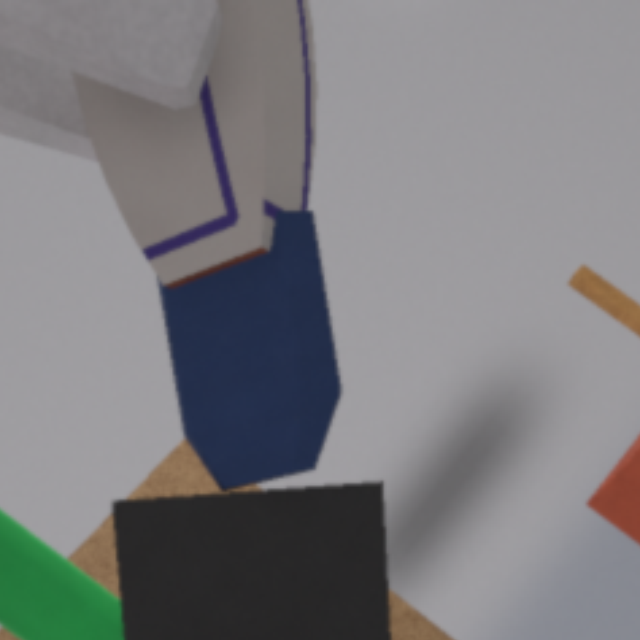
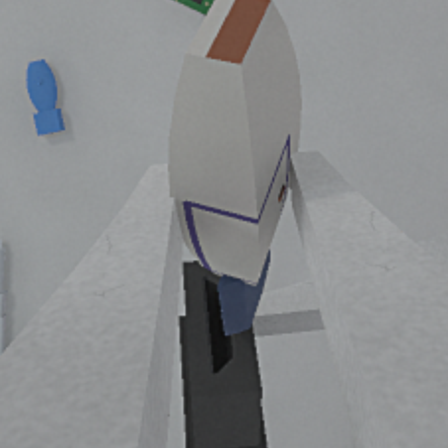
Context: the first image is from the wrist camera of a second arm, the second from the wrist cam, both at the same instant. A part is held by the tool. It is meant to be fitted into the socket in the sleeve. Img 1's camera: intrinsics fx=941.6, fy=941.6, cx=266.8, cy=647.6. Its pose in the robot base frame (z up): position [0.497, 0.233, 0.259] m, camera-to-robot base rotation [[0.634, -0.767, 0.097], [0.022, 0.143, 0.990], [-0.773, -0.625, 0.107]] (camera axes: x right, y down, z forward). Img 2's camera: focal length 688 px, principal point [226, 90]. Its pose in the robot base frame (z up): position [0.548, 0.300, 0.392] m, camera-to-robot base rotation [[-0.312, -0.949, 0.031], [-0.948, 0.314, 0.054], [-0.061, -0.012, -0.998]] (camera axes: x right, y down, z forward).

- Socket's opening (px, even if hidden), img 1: [250, 492]
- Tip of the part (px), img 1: [262, 480]
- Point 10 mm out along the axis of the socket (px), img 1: [243, 384]
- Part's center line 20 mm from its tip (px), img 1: [225, 254]
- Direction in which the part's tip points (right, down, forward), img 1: [0.16, 0.99, 0.05]
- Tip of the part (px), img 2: [252, 306]
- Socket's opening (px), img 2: [219, 321]
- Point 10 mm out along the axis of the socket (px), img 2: [218, 286]
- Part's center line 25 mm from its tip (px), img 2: [245, 224]
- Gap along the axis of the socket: 0.8 mm
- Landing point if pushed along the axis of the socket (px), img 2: [251, 309]
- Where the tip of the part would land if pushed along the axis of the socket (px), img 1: [263, 489]
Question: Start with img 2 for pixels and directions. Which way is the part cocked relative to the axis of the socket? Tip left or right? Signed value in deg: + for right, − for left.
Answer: 3
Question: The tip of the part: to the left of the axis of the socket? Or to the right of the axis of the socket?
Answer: Right
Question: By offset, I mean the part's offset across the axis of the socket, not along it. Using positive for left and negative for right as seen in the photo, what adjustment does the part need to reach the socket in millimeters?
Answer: +5.4 mm
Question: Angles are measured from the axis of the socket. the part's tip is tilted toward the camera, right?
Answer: no
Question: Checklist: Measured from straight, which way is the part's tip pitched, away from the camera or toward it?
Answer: The tip is pitched 6° away from the camera.
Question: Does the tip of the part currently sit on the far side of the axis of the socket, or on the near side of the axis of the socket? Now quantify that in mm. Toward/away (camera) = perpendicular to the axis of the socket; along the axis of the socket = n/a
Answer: 2.3 mm to the far side
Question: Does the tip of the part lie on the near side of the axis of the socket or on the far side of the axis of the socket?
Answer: Far side
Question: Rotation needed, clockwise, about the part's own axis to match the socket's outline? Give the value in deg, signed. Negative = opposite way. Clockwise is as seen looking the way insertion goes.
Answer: -25
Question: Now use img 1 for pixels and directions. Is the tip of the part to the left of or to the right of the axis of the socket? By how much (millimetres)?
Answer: 1.2 mm right
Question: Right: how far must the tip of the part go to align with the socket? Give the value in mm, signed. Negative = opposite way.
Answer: -1.2
